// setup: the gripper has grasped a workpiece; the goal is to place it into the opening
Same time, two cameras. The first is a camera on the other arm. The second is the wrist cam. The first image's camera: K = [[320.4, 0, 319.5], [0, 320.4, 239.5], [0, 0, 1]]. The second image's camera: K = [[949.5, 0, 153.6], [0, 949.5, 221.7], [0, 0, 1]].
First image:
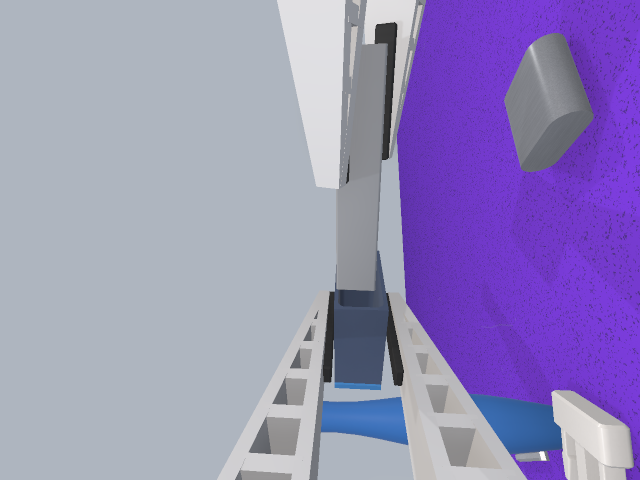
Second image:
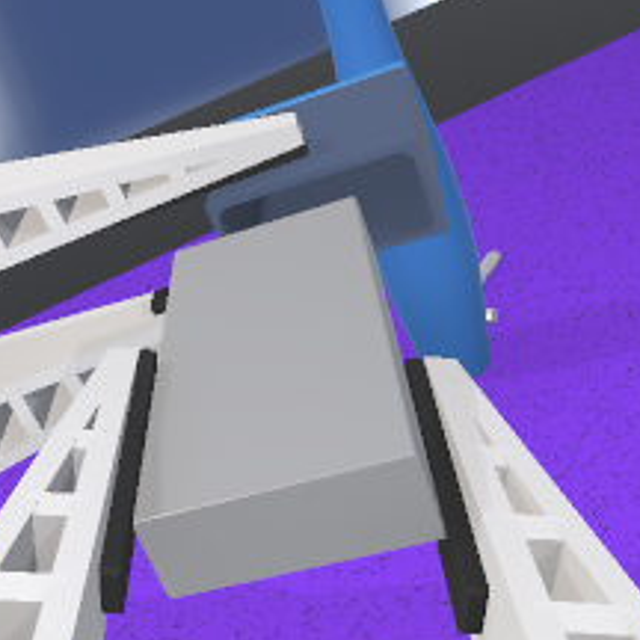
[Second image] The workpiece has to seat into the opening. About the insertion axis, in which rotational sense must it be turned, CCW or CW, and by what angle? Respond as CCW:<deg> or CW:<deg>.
CCW:2
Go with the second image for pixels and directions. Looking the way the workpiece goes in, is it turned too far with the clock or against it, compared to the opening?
With it
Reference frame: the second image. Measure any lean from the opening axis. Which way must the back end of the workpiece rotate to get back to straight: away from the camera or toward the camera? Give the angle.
Away from the camera, 3°
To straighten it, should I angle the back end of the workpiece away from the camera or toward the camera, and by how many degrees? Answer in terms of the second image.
Away from the camera, 3 degrees
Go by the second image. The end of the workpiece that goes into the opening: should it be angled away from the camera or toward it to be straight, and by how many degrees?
Toward the camera, 3°
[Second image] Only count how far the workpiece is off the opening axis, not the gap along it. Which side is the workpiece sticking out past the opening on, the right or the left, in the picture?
left
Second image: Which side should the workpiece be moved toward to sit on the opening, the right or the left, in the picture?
right
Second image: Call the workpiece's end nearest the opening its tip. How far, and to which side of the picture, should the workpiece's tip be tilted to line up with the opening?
5° to the right
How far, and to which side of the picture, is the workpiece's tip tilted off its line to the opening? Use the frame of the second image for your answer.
5° to the left
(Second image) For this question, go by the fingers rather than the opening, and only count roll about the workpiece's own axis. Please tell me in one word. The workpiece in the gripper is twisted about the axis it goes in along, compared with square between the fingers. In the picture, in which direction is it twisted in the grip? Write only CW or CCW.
CCW
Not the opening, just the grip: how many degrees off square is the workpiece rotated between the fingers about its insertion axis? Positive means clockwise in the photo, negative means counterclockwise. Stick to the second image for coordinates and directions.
-21°
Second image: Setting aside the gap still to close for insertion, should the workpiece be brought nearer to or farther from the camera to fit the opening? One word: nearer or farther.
nearer
